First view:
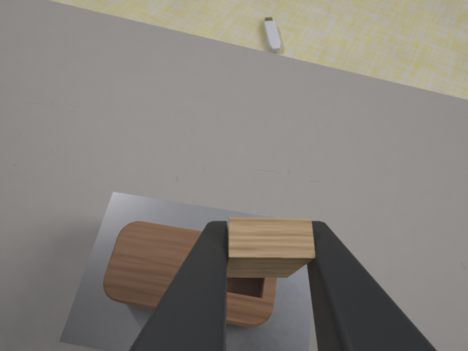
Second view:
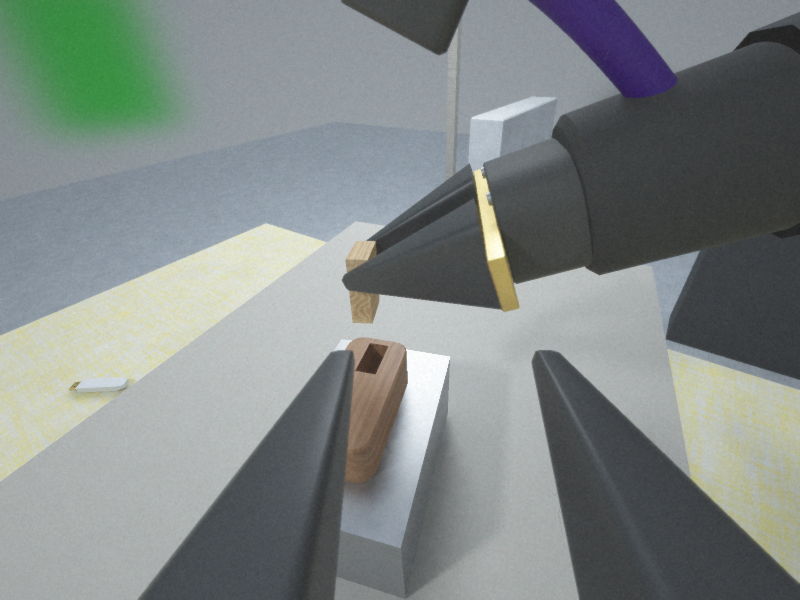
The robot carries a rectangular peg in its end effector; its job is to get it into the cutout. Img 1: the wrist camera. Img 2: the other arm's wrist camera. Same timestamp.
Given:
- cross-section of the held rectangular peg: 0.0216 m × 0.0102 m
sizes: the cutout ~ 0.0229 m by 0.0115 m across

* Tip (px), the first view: (255, 262)
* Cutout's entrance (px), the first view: (237, 279)
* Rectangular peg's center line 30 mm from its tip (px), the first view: (268, 242)
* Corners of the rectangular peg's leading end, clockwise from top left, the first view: (225, 247), (285, 248), (287, 277), (224, 277)
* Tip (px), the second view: (366, 311)
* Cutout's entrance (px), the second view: (372, 357)
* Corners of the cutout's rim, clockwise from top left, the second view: (369, 342), (388, 345), (375, 374), (355, 370)
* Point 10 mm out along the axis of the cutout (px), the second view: (370, 344)
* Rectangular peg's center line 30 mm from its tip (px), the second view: (362, 259)
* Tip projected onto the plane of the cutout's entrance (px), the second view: (371, 350)
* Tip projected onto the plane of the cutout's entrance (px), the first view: (251, 274)
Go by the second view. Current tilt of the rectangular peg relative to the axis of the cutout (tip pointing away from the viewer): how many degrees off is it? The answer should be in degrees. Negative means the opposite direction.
-3
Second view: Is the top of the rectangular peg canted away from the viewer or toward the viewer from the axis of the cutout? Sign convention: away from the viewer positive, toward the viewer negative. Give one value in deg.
3
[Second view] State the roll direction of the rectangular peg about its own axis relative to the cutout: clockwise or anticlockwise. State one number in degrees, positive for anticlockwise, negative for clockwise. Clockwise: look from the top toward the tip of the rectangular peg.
10
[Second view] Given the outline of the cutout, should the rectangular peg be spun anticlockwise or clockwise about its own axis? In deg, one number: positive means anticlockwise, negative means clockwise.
-10
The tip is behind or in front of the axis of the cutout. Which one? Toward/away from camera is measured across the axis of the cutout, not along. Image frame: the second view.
Behind
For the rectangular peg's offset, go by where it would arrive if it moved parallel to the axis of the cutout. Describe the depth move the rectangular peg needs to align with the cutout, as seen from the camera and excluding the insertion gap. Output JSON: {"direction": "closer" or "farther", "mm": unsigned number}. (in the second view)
{"direction": "closer", "mm": 6.4}
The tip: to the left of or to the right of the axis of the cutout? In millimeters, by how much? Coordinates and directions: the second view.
Left, 0.2 mm
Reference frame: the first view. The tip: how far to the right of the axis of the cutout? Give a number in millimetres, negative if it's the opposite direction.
6.2
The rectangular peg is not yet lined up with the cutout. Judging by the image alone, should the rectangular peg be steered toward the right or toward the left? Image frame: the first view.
Toward the left
